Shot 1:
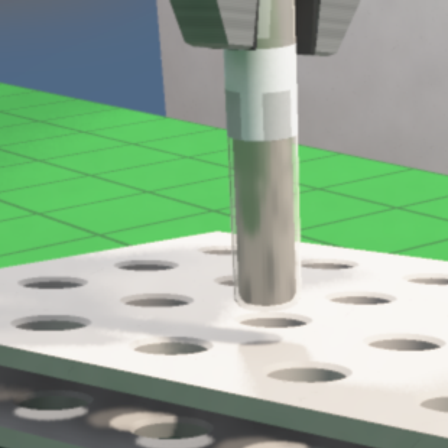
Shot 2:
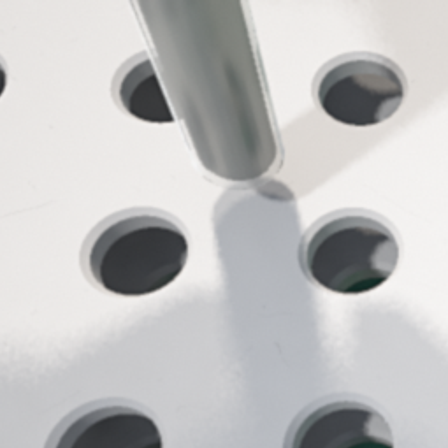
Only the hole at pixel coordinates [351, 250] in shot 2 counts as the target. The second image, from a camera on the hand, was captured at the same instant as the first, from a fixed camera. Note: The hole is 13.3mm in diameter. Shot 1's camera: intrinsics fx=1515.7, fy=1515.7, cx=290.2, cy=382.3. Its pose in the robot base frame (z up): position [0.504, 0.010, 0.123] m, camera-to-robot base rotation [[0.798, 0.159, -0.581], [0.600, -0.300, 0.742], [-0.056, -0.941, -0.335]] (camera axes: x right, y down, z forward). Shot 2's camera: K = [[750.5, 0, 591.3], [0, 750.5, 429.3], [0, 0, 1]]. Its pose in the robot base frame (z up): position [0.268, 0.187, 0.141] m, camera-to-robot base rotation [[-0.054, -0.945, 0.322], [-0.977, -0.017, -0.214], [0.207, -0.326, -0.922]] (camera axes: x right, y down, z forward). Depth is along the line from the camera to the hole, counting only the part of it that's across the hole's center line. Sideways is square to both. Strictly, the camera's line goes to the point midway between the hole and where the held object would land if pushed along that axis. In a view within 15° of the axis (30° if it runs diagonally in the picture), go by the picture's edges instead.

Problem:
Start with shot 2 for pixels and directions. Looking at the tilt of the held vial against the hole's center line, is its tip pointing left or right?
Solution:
Left
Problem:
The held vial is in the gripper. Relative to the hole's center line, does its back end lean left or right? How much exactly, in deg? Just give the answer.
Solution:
7 deg right
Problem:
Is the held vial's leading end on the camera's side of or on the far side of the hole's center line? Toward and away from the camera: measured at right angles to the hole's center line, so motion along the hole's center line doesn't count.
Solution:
Far side
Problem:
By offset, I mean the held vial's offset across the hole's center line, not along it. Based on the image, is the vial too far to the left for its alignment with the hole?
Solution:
Yes
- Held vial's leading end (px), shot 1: (267, 302)
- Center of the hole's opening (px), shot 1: (170, 345)
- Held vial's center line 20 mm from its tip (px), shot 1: (264, 192)
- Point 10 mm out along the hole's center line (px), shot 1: (170, 289)
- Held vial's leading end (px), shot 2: (239, 157)
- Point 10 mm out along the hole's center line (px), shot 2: (335, 209)
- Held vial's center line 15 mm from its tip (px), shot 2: (212, 72)
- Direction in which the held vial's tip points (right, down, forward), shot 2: [-0.21, 0.36, 0.91]
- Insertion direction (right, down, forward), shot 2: [-0.09, 0.33, 0.94]
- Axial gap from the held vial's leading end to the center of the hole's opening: 7 mm
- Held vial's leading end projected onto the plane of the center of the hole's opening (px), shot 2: (256, 189)
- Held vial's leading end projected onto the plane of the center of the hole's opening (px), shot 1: (267, 340)
